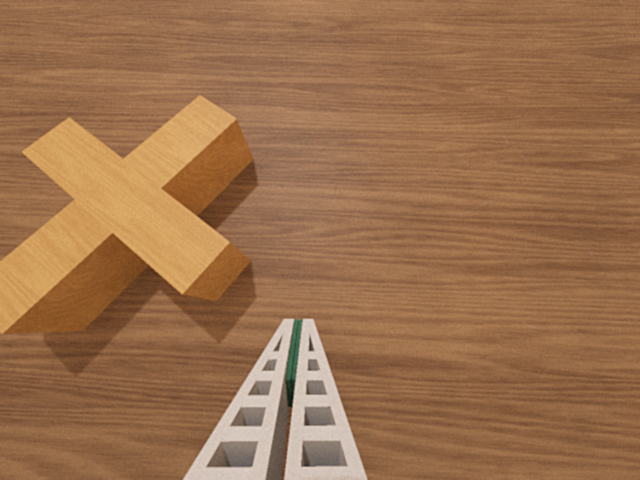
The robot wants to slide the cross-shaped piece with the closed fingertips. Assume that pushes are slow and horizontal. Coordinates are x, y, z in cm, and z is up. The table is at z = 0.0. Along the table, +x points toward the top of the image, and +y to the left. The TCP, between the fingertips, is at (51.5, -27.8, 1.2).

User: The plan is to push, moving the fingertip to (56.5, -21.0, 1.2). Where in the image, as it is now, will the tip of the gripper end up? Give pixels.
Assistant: (168, 226)

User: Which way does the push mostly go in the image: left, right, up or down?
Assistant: left

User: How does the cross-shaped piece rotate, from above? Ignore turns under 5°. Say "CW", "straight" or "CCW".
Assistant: straight

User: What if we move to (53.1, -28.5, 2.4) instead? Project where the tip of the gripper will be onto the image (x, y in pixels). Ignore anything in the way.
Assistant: (313, 291)

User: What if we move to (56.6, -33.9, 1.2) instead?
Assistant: (420, 224)

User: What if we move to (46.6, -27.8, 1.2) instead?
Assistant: (295, 468)

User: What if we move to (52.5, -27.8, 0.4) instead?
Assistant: (301, 307)
